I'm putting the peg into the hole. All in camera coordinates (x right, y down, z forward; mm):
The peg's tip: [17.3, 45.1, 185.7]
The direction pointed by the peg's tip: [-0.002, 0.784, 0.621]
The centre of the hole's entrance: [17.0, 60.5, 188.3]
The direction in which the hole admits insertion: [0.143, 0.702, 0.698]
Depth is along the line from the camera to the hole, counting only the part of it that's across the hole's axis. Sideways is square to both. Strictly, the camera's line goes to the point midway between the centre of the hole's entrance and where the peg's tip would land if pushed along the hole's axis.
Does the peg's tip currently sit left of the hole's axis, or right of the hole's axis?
right
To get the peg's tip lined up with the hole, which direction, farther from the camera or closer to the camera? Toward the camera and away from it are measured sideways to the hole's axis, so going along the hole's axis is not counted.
closer
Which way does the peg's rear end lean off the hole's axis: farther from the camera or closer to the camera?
farther
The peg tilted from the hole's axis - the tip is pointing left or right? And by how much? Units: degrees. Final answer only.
left, 9°
